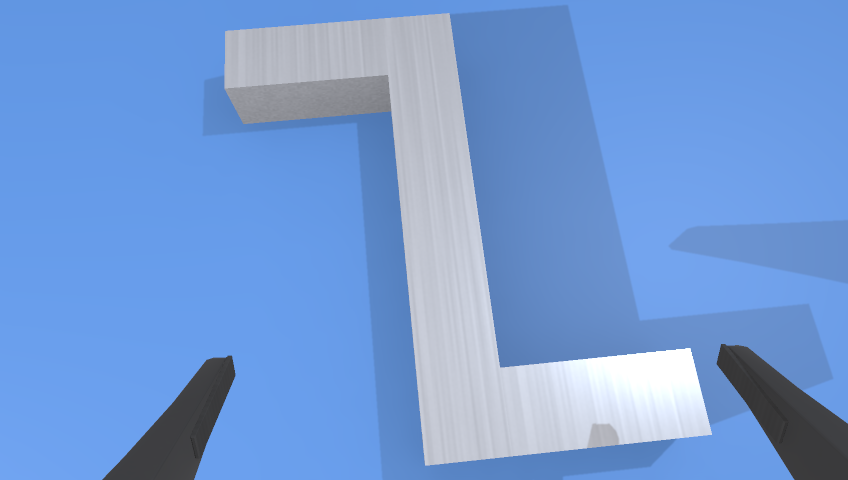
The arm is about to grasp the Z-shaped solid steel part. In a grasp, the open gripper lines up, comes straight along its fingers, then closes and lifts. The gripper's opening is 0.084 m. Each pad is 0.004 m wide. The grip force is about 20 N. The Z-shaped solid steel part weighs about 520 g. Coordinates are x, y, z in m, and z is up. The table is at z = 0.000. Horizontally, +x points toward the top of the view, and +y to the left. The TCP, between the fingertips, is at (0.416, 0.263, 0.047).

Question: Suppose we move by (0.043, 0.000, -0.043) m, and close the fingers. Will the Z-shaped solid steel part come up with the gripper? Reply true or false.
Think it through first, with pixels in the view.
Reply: Open fingertips: (297, 225) and (614, 218)
Their height above the table: 0.005 m
Way in: clear.
The fingers overlap it by 0.021 m from their tips.
Width at the pads: 0.019 m
Once gripped, the pads press on it head-on.
Weight: about 520 g
Center of mass: (438, 221)
The pads can hold that.
Answer: true
